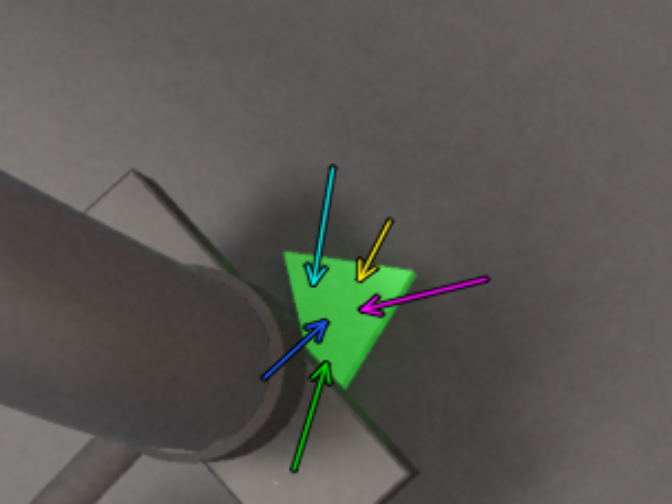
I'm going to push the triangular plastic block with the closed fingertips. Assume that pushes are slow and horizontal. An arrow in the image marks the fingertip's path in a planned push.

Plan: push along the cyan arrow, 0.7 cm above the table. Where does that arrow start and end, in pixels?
From (332, 167) to (313, 284)

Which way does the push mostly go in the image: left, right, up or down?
down

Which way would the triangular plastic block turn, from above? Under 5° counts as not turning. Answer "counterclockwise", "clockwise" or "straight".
counterclockwise
